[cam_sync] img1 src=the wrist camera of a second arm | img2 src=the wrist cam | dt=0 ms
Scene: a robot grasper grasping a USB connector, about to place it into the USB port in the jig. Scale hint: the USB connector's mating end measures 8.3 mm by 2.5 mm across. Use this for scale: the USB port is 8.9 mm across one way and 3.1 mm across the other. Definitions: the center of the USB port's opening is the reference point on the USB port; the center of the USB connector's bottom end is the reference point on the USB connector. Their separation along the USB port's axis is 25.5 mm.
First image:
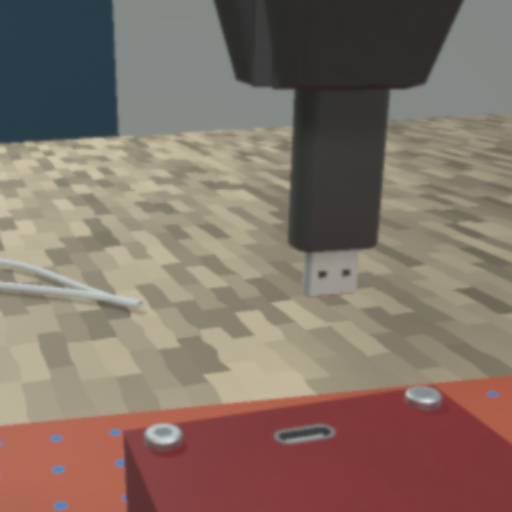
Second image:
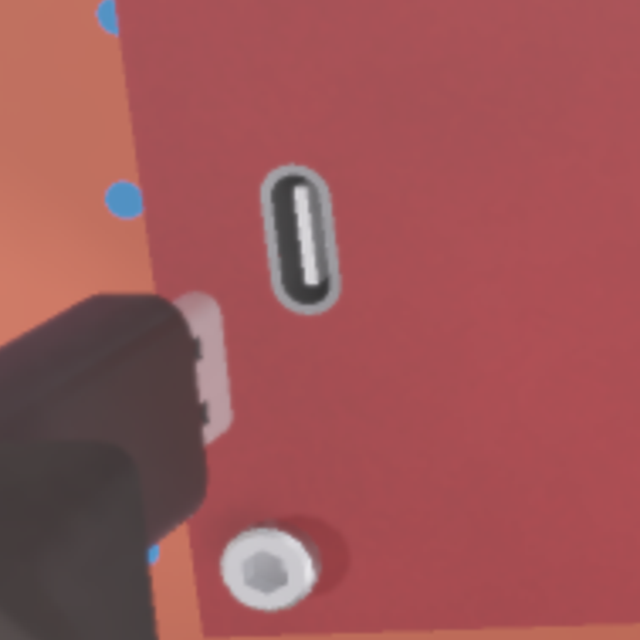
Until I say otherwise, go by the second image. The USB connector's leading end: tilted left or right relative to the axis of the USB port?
Right
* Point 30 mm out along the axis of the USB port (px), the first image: x=312, y=255
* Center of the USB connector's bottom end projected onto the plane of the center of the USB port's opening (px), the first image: x=320, y=447
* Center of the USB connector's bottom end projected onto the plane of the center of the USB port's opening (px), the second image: x=370, y=227
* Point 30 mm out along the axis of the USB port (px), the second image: x=83, y=406
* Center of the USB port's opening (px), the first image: x=304, y=434
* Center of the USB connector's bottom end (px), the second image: x=205, y=362
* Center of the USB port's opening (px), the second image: x=301, y=240
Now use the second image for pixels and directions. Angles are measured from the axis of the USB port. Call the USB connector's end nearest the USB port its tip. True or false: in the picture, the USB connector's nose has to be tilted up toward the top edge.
True
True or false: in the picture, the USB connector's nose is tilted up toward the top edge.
False
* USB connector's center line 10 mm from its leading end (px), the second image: x=113, y=424
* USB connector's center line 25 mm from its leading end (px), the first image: x=340, y=115
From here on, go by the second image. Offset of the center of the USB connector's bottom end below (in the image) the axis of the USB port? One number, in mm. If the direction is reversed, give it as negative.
-1
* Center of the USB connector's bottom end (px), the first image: x=329, y=293
